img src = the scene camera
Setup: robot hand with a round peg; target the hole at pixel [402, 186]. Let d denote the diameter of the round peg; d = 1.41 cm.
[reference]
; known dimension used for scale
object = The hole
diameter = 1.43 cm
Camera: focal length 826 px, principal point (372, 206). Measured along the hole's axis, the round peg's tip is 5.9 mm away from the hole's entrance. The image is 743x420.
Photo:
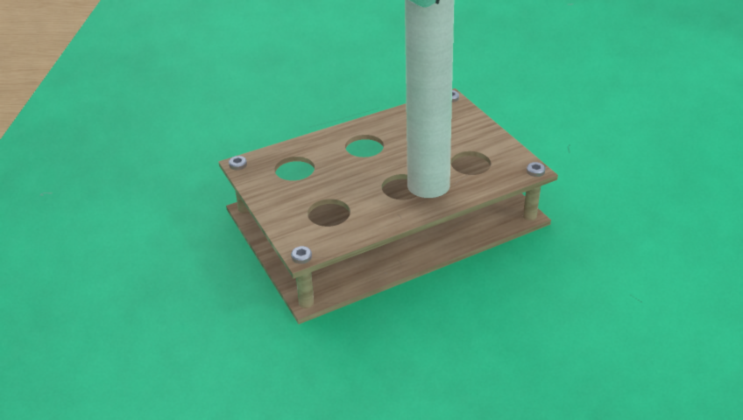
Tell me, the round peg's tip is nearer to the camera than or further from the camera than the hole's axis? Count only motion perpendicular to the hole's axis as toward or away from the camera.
nearer

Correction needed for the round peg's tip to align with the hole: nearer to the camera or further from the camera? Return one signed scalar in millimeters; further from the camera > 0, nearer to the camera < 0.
6.5

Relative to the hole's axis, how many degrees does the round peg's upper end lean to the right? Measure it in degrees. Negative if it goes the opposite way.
-1
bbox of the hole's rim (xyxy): [381, 174, 422, 199]
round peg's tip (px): (428, 185)
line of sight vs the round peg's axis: 54°
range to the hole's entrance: 28.4 cm
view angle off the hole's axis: 52°

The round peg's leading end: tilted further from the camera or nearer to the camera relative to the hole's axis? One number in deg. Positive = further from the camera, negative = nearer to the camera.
-2
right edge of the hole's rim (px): (423, 187)
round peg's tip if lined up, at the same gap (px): (402, 173)
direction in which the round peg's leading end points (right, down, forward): [0.04, 0.80, 0.60]
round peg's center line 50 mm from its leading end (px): (429, 48)
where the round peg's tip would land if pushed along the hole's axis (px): (428, 199)
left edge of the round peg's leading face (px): (407, 185)
